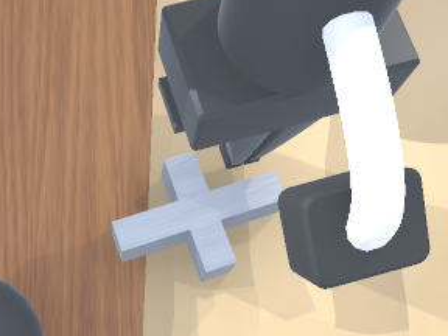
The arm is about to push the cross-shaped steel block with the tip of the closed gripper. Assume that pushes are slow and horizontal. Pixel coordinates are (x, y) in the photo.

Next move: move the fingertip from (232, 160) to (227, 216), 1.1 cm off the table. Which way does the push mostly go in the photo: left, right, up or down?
down

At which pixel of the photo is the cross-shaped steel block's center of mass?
(197, 217)

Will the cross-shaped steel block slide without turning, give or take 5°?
No.
